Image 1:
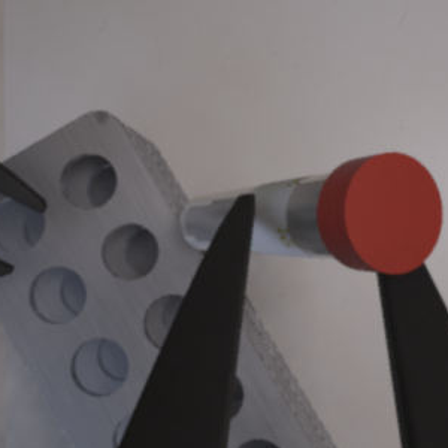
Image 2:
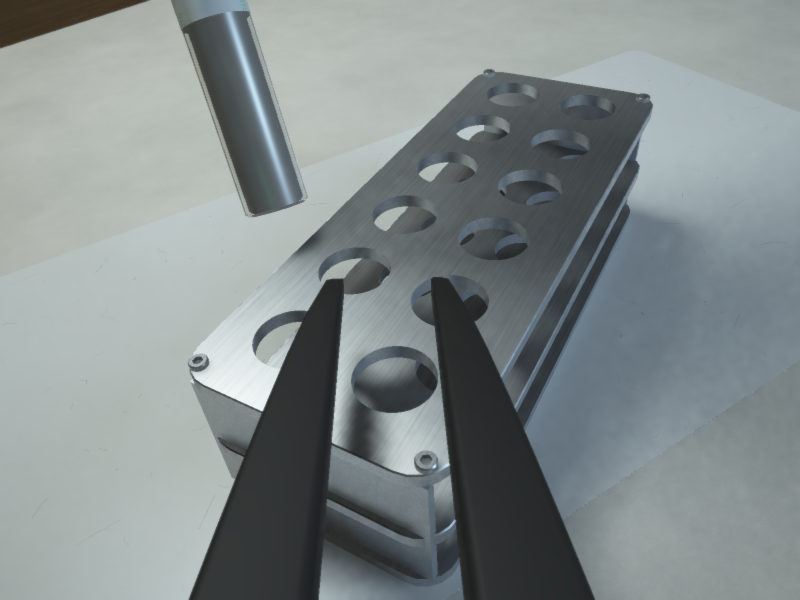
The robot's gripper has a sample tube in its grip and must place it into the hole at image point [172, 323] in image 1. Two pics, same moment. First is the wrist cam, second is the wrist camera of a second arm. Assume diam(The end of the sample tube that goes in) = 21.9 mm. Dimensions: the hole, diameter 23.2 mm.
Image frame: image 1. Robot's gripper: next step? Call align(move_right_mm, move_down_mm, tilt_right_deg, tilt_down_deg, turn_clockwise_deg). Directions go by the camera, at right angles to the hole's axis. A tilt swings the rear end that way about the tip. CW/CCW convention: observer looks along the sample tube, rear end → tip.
align(-15.0, 40.0, -29, -2, 0)
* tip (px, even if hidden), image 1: [206, 222]
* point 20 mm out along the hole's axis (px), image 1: [159, 329]
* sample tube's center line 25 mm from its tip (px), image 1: [230, 221]
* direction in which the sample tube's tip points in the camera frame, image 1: [-0.50, 0.03, 0.87]
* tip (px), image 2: [277, 208]
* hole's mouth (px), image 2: [404, 213]
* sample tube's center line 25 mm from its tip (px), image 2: [253, 134]
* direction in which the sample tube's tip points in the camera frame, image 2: [0.27, 0.93, 0.26]
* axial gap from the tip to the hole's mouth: 9.5 mm
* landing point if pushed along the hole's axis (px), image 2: [283, 231]
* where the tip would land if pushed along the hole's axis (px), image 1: [210, 223]

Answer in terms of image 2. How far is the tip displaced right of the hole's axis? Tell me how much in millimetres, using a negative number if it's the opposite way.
-42.7

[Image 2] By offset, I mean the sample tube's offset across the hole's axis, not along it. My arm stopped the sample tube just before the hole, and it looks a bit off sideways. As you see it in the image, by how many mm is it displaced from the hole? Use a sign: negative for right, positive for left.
+42.7 mm
